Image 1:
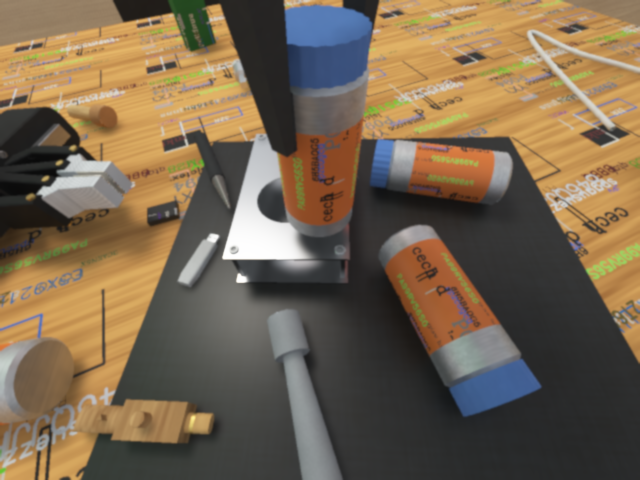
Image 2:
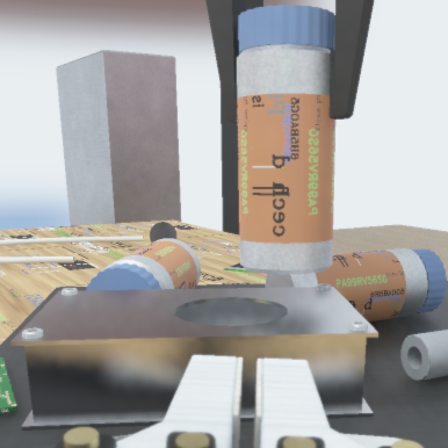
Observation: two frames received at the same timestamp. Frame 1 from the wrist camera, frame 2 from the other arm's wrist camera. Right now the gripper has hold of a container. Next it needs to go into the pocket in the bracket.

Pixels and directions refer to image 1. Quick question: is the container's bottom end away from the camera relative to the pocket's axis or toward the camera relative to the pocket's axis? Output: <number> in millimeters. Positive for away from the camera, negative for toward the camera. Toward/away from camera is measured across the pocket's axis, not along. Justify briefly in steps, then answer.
Image 1: leading end at (319, 213), pocket at (289, 197)
Image 2: leading end at (286, 268), pocket at (231, 310)
Let g be the gap along the axis, d the offset away from image 1's camera, and s the offset to the right in image 1
s ≈ 17.0 mm
In image 1 it looks -11.5 mm out along the axis: 0.7 g + 0.71 d - 0.04 s = -11.5
In image 2 it looks 17.1 mm out along the axis: 0.97 g - 0.05 d + 0.24 s = 17.1
Solving: g = 12.0 mm, d = -27.1 mm
Answer: -27.1

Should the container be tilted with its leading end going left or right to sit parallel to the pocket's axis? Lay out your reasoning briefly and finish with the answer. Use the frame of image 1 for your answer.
Leading end at (319, 213)
50 mm back along its center line: (318, 138)
If it were straight, that would be at (313, 138)
The difference has a component of 4.2 px right
At about 2.27 px/mm, that's 4.2 / 2.27 = 1.9 mm
Its back end leans asin(1.9 / 50) = 2° that way, so its leading end points left
Answer: right

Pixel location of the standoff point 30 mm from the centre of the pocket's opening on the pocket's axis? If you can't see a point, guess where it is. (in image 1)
(282, 161)

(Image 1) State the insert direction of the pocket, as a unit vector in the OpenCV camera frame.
[0.04, 0.58, 0.81]

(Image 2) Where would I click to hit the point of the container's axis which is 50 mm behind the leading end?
(286, 138)

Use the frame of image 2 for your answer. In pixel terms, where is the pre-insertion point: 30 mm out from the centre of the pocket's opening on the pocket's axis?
(230, 230)

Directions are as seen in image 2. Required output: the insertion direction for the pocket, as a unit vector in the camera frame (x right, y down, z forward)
[-0.01, 0.95, 0.31]

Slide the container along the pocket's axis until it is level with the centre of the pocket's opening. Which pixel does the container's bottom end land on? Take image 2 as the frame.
(285, 296)

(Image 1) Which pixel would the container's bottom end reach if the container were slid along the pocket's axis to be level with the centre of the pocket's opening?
(319, 225)

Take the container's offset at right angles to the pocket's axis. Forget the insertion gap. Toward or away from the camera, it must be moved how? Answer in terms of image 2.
Toward the camera

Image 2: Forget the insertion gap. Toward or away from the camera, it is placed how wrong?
Too far away from the camera
